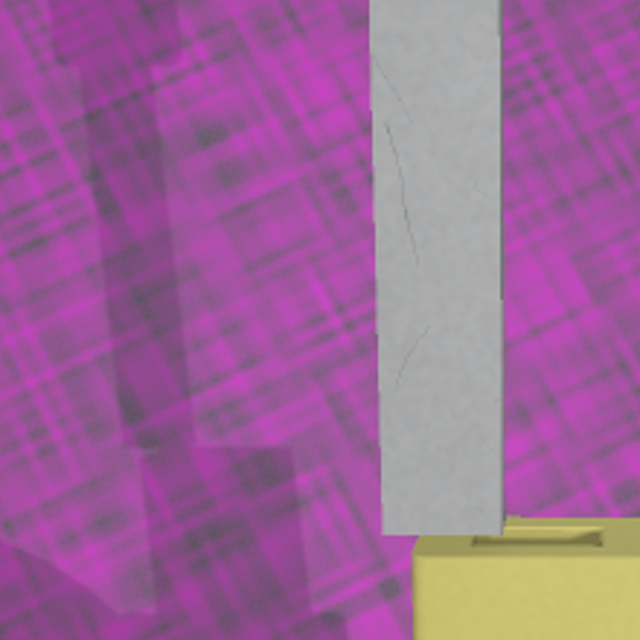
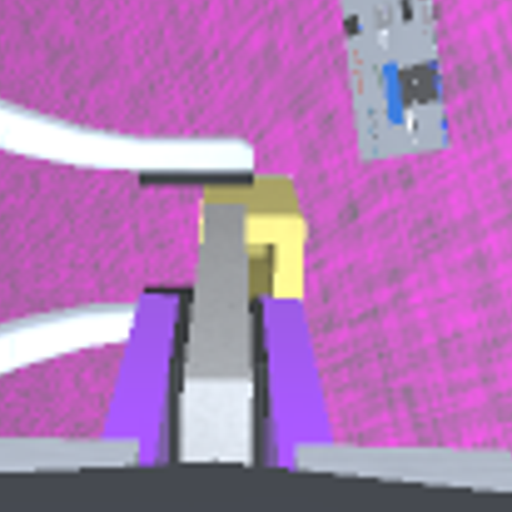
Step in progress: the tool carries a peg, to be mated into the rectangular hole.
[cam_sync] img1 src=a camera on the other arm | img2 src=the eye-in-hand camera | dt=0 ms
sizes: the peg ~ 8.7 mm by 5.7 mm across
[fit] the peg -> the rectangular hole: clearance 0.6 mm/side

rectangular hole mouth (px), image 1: [537, 536]
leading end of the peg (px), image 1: [445, 527]
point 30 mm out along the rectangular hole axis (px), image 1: [537, 123]
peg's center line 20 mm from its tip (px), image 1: [441, 248]
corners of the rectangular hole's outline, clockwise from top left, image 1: [475, 526], [600, 527], [602, 545], [470, 544]
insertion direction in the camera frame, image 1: [0.00, 0.96, 0.27]
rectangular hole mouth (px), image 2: [251, 277]
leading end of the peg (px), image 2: [224, 233]
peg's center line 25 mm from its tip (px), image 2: [222, 275]
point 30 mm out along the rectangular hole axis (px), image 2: [255, 337]
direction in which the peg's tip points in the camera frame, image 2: [0.04, -0.20, 0.98]
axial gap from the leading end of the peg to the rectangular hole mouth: 1.4 mm
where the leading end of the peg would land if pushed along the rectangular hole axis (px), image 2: [224, 231]
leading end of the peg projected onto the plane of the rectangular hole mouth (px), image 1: [445, 546]

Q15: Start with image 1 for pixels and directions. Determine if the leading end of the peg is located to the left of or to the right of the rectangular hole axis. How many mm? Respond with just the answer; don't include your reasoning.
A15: 6.9 mm left

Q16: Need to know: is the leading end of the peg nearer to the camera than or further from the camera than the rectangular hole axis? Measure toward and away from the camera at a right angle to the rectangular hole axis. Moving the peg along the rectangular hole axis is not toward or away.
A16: nearer
